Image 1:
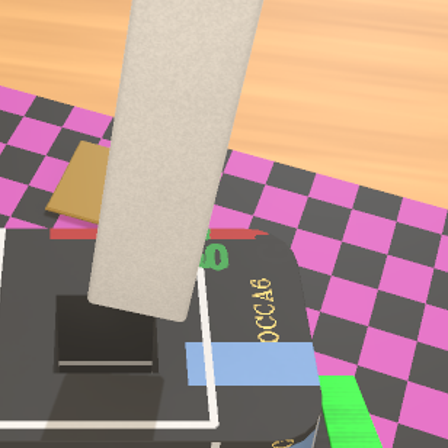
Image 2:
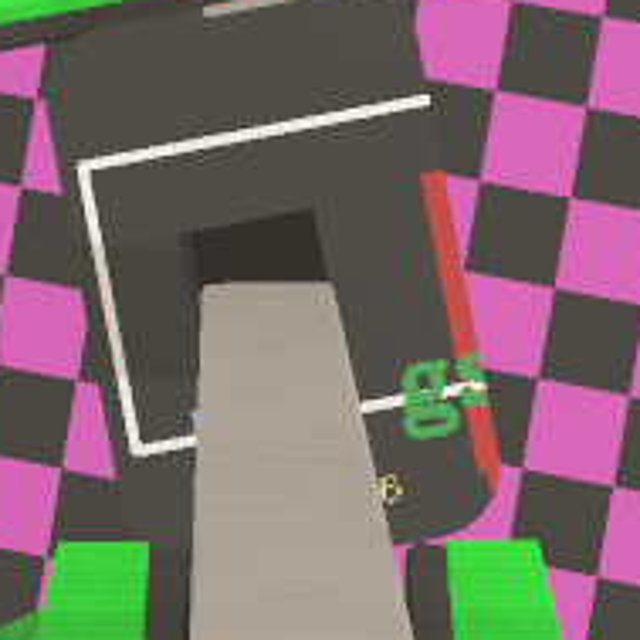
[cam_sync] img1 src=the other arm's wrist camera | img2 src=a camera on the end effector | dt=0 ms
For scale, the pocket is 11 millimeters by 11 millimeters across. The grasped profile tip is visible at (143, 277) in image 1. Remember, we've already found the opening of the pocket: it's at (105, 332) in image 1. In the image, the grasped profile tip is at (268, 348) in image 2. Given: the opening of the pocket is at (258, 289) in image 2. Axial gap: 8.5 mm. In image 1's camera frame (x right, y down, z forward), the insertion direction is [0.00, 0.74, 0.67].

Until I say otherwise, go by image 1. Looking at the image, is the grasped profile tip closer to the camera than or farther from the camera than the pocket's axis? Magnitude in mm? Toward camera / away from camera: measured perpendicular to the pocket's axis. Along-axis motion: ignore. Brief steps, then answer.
Tip at (143, 277), pocket at (105, 332)
Gap along the axis ≈ 8.5 mm
Pushed straight in, it lands at (141, 332)
Its miss has a component of 1.6 px farther from the camera
Scale that way ≈ 7.12 px/mm
Offset = 1.6 / 7.12 = 0.2 mm
Final answer: farther, 0.2 mm
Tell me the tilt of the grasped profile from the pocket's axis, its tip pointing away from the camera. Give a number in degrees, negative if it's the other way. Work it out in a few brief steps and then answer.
Tip at (143, 277)
30 mm back along its center line: (191, 31)
If it were straight, that would be at (152, 31)
The difference has a component of 2.5 px farther from the camera
At about 6.7 px/mm, that's 2.5 / 6.7 = 0.4 mm
Its tail end leans asin(0.4 / 30) = 1° that way, so its tip points closer to the camera
Final answer: -1
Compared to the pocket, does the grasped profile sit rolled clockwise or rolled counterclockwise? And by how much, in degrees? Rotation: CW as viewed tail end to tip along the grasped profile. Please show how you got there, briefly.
Across its tip, its midline runs from (95, 267) to (191, 287)
Matched to the pocket, that would run from (94, 273) to (191, 281)
So it's rolled about 11° clockwise
Final answer: clockwise, 11 deg
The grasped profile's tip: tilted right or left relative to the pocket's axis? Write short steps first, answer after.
Tip at (143, 277)
30 mm back along its center line: (191, 31)
If it were straight, that would be at (152, 31)
The difference has a component of 39.4 px right
At about 11.97 px/mm, that's 39.4 / 11.97 = 3.3 mm
Its tail end leans asin(3.3 / 30) = 6° that way, so its tip points left
Final answer: left
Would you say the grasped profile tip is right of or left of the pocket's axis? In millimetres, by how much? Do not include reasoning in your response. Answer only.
right, 3.8 mm
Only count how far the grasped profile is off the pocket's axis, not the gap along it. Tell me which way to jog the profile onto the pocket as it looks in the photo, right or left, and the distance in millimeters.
Left, 3.8 millimeters
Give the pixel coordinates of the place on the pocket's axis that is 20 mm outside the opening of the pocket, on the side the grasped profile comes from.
(106, 195)
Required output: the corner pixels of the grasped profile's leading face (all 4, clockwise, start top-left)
(104, 234), (197, 254), (185, 323), (86, 302)
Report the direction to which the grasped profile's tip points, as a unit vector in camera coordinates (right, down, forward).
[-0.11, 0.74, 0.66]
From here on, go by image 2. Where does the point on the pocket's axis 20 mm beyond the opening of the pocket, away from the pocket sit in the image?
(254, 313)
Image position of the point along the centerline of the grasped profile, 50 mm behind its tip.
(285, 541)
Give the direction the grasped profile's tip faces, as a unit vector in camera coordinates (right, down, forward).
[-0.03, -0.08, 1.00]
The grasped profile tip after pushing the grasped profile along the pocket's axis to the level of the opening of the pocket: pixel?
(269, 336)
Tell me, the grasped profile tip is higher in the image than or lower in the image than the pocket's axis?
lower
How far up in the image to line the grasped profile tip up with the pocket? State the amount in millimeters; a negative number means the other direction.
+3.7
